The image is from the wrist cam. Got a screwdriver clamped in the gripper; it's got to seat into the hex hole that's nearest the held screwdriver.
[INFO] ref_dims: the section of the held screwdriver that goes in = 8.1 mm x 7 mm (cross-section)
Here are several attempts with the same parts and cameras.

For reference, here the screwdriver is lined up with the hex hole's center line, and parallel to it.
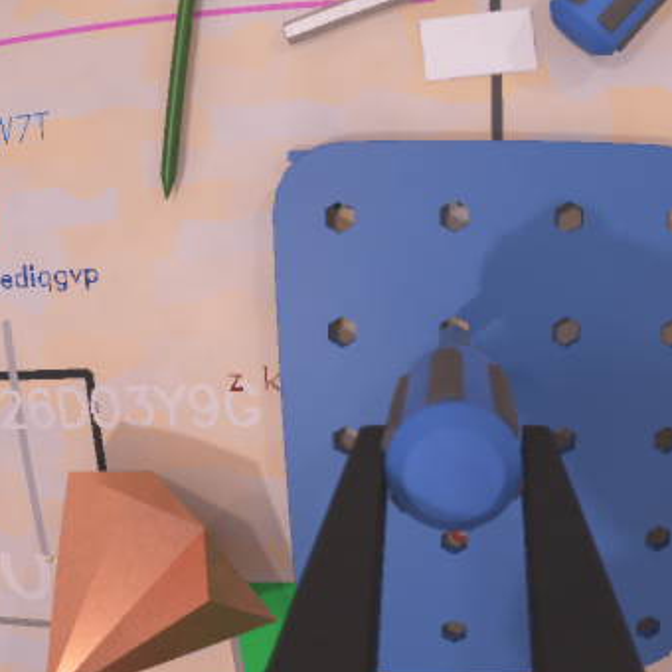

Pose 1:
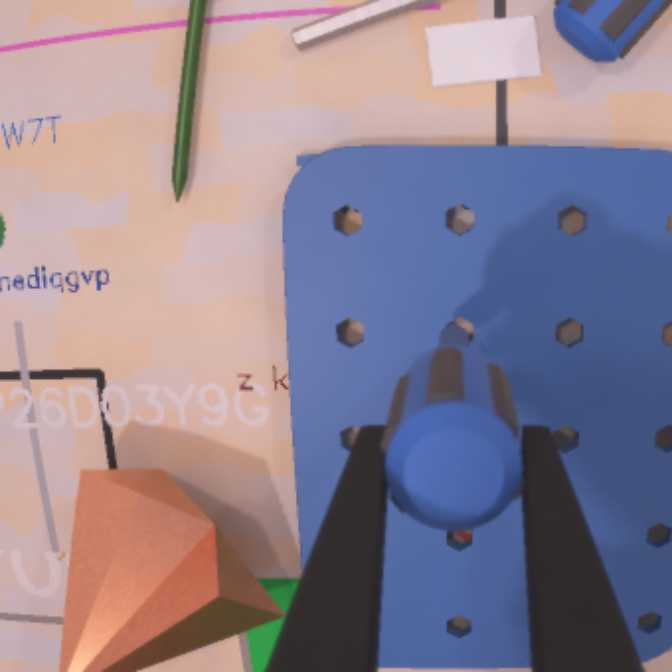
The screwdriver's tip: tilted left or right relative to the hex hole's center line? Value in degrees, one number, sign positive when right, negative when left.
0
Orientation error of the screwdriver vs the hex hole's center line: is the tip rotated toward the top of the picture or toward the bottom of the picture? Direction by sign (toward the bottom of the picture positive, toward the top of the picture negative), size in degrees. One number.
0

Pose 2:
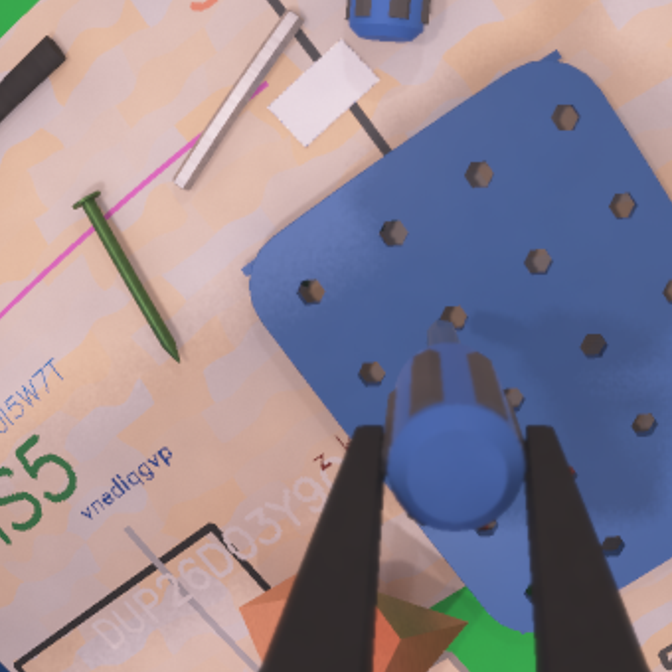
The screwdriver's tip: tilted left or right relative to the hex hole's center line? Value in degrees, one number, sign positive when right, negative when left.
-1
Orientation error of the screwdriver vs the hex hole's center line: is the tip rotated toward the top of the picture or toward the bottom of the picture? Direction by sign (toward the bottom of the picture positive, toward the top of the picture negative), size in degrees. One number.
0

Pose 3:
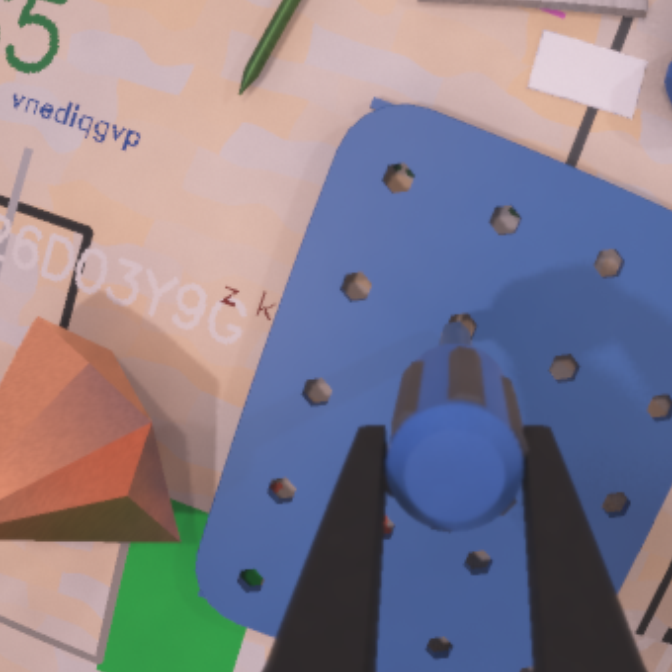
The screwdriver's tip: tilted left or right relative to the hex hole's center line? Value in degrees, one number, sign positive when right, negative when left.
1
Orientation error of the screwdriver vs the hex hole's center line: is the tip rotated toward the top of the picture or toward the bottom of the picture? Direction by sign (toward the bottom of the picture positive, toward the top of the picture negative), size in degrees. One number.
-3

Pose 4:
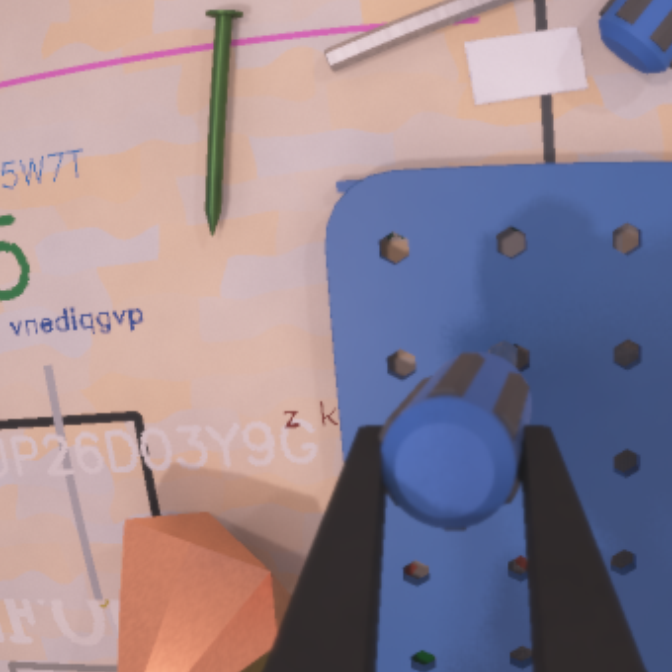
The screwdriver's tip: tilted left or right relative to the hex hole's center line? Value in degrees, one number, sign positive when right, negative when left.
9
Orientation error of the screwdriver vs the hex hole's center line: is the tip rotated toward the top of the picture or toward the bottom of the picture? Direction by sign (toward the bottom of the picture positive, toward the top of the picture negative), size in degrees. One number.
3

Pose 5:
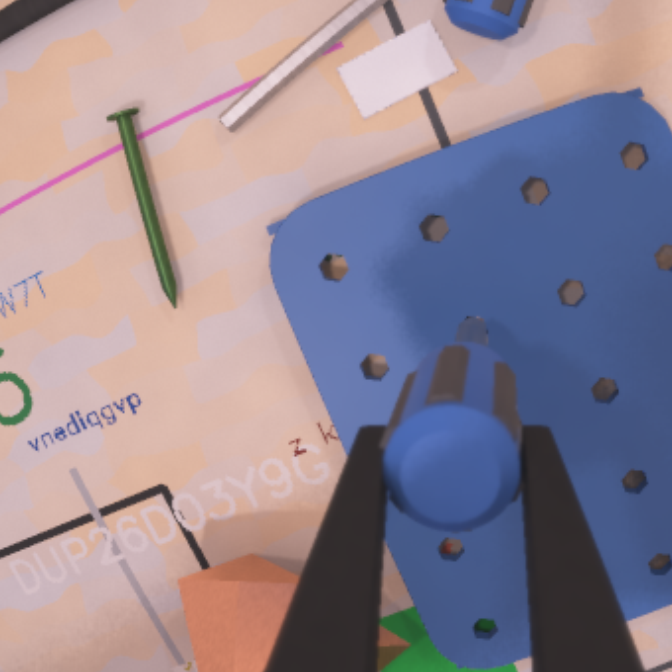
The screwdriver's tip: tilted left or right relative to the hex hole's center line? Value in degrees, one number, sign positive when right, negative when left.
5
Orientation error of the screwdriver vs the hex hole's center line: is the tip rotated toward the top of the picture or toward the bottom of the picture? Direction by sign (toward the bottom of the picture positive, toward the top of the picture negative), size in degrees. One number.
-2

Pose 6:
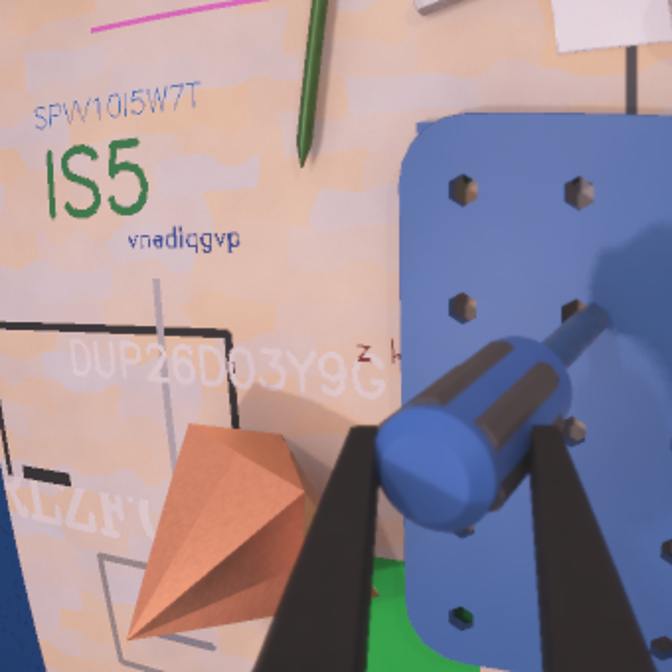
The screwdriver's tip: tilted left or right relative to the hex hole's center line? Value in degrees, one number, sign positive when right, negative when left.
6
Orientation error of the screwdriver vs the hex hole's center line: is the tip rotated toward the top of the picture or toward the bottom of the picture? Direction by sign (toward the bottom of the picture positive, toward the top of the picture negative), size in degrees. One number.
-5

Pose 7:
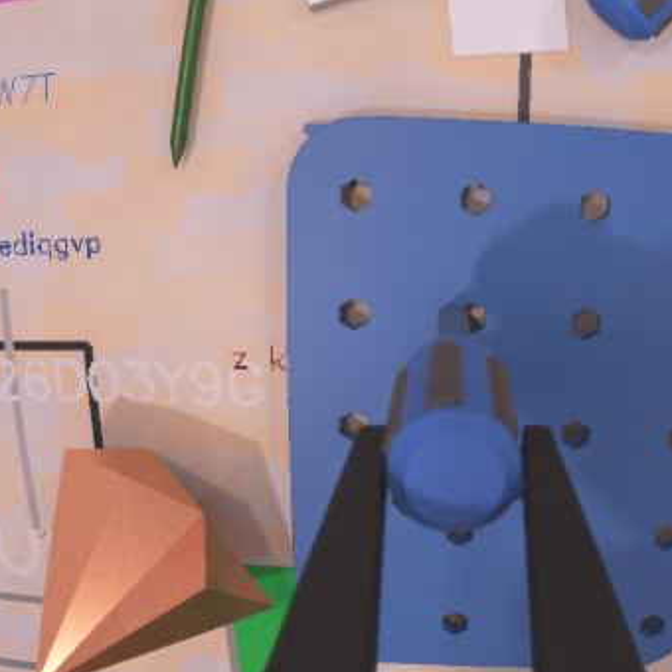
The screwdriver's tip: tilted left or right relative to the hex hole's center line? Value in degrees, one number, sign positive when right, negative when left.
0
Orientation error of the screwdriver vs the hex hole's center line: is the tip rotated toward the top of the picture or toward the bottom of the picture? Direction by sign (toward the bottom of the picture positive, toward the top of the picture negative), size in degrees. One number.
-2
